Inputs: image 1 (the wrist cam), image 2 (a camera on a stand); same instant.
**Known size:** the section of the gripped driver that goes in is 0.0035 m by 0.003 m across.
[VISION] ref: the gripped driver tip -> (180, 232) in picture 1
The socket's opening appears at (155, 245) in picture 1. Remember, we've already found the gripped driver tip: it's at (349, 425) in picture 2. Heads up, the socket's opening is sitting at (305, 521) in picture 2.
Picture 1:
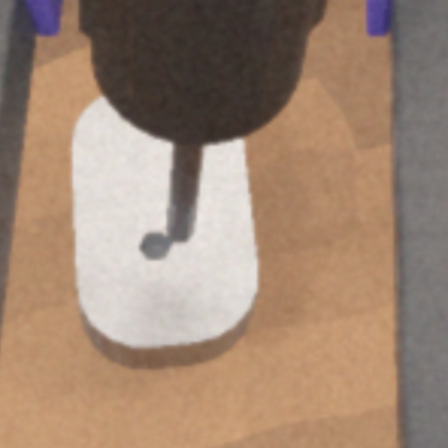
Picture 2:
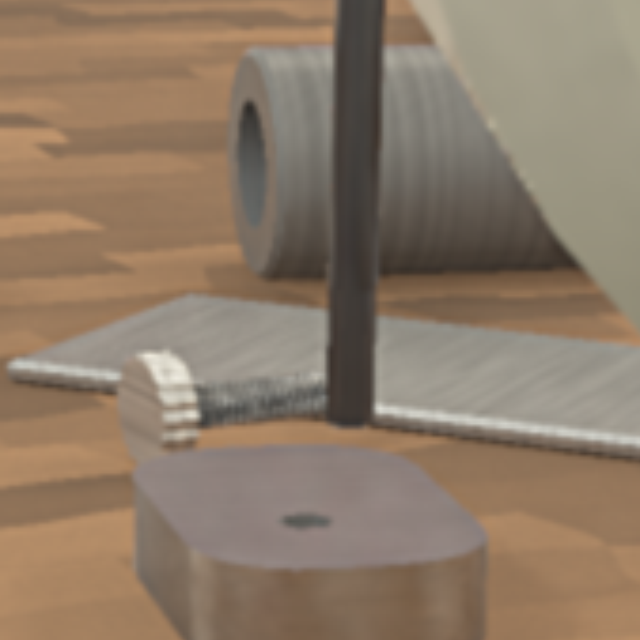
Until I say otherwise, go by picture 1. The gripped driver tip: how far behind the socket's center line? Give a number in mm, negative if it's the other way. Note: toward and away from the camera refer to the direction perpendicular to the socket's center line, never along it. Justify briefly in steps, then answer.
Picture 1: bottom at (180, 232), socket at (155, 245)
Picture 2: bottom at (349, 425), socket at (305, 521)
Let g be the gap along the axis, d the offset away from picture 1's camera, and s the offset to the right in picture 1
s ≈ 2.9 mm
In picture 1 it looks 1.5 mm out along the axis: 0.4 g + 0.91 d - 0.02 s = 1.5
In picture 2 it looks 6.9 mm out along the axis: 0.96 g + 0.26 d + 0.04 s = 6.9
Solving: g = 7.5 mm, d = -1.6 mm
So: -1.6
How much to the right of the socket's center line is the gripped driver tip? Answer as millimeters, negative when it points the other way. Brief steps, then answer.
Bottom at (180, 232), socket at (155, 245)
Gap along the axis ≈ 7.5 mm
Pushed straight in, it lands at (178, 258)
Its miss has a component of 23.9 px to the right
Scale that way ≈ 8.24 px/mm
Offset = 23.9 / 8.24 = 2.9 mm
So: 2.9
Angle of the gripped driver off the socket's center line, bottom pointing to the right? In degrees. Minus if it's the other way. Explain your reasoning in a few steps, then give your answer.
Bottom at (180, 232)
30 mm back along its center line: (192, 107)
If it were straight, that would be at (185, 108)
The difference has a component of 6.7 px to the right
At about 9.82 px/mm, that's 6.7 / 9.82 = 0.7 mm
Its rear end leans asin(0.7 / 30) = 1° that way, so its bottom points to the left
So: -1
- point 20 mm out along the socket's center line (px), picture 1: (156, 171)
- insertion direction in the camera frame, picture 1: [-0.10, 0.62, 0.78]
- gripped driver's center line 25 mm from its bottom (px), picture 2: (358, 73)
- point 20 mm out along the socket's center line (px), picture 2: (305, 247)
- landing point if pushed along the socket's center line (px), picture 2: (348, 526)
